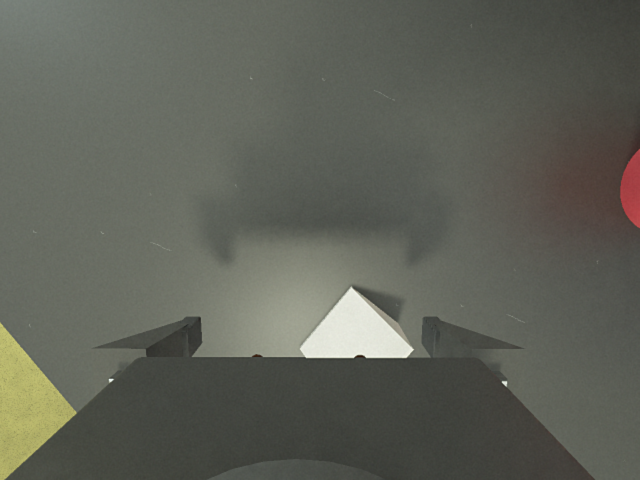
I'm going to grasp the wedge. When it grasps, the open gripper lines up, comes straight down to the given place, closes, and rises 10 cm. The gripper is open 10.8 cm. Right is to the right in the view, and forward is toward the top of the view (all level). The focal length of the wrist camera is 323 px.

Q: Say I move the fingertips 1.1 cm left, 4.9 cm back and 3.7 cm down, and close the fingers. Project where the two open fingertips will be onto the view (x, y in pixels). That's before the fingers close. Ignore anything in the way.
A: (210, 379) and (382, 379)

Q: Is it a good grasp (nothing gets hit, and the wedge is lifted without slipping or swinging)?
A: No

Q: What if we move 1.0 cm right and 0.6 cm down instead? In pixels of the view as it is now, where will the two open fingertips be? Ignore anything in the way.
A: (225, 324) and (436, 325)

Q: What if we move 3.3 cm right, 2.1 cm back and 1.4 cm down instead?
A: (274, 356) and (472, 356)

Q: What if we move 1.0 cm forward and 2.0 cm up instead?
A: (183, 328) and (437, 329)

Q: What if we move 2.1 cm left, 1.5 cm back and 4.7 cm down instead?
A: (195, 321) and (364, 321)

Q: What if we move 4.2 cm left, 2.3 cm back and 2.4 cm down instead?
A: (146, 349) and (334, 349)

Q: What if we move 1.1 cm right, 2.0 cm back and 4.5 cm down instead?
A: (246, 330) and (416, 330)
